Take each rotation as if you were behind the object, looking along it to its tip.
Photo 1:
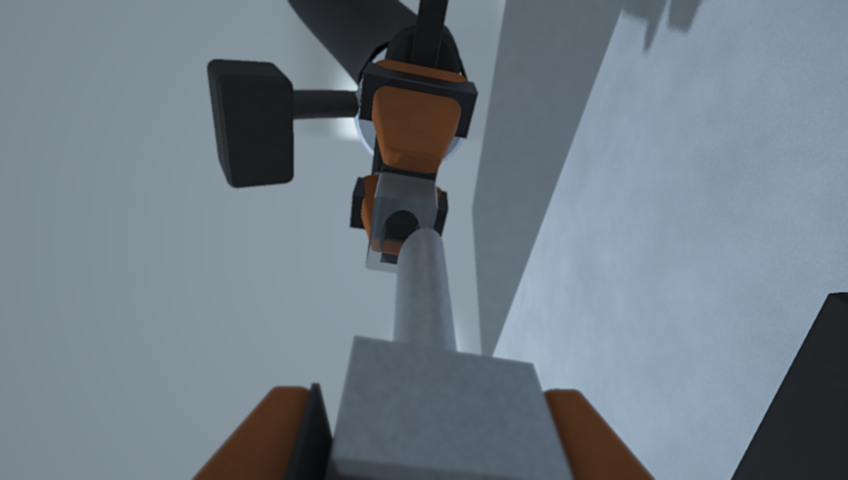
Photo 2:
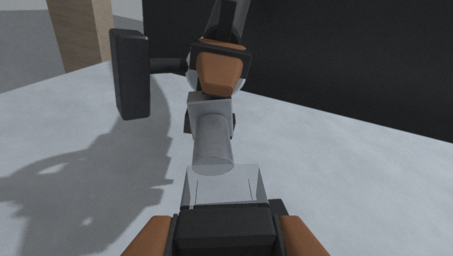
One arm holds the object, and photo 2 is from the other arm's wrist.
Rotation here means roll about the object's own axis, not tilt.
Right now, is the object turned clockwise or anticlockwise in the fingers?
Clockwise
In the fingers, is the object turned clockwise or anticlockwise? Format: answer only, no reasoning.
Clockwise
